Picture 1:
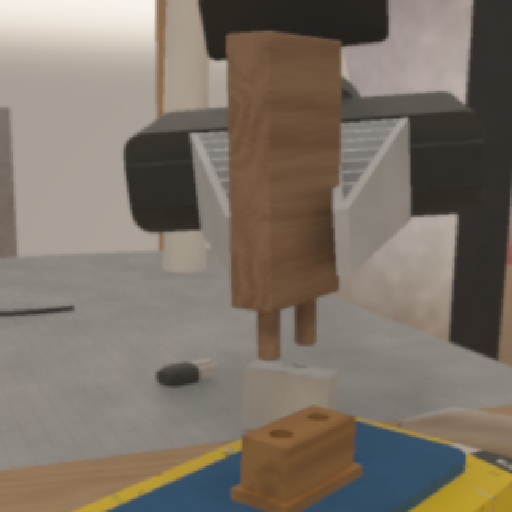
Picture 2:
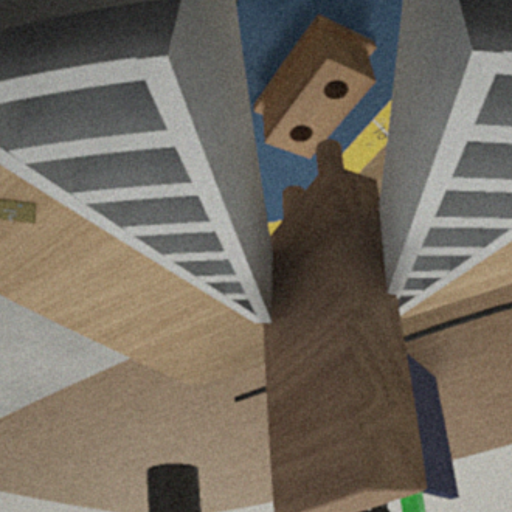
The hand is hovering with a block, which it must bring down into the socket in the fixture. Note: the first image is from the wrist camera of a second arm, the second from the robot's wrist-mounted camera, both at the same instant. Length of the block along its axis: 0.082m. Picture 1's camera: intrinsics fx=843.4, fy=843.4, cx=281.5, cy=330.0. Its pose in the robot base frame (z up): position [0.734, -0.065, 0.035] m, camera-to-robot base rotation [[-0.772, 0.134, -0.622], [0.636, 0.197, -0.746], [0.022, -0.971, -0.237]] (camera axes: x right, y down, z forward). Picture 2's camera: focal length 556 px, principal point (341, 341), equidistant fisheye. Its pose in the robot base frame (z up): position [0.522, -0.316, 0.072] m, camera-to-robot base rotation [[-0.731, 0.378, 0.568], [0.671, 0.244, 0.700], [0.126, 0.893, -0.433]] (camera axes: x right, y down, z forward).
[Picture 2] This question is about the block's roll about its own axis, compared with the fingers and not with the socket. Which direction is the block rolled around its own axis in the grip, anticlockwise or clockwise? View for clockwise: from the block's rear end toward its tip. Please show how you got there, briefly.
Across its tip, its midline runs from (299, 166) to (320, 173)
Square in the fingers, that would run from (298, 170) to (322, 169)
So it's rolled about 30° clockwise
Answer: Clockwise
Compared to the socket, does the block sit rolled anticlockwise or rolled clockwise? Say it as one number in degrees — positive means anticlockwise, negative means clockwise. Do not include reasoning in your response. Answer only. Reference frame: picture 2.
3
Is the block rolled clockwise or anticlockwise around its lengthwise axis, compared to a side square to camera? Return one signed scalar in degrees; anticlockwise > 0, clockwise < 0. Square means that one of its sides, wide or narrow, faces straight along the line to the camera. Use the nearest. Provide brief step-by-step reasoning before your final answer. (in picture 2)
Across its tip, its midline runs from (299, 166) to (320, 173)
Square to the camera, that would run from (298, 171) to (322, 168)
So it's rolled about 32° clockwise
Answer: -32
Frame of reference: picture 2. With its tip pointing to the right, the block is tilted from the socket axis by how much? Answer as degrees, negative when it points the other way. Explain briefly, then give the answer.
Tip at (310, 169)
50 mm back along its center line: (327, 350)
If it were straight, that would be at (333, 349)
The difference has a component of 6.7 px to the left
At about 4.9 px/mm, that's 6.7 / 4.9 = 1.4 mm
Its rear end leans asin(1.4 / 50) = 2° that way, so its tip points to the right
Answer: 2
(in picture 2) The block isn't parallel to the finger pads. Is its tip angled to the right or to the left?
Left
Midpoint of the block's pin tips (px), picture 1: (287, 350)
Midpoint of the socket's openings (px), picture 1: (300, 425)
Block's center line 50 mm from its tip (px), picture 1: (287, 167)
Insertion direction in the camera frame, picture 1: [-0.02, 0.97, 0.24]
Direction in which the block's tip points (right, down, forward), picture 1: [0.00, 0.97, 0.24]
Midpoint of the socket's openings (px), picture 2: (318, 112)
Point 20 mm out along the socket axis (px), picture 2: (325, 162)
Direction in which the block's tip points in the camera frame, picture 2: [-0.10, -0.90, 0.43]
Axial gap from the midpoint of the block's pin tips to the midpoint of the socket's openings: 21.9 mm
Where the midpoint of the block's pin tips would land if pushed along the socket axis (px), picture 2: (303, 114)
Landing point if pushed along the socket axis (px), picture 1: (285, 425)
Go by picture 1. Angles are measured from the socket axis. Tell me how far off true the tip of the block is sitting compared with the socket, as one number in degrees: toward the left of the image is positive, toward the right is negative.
-2°
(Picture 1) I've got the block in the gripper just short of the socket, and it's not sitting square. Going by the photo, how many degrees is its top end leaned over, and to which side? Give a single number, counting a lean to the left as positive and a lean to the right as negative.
2°
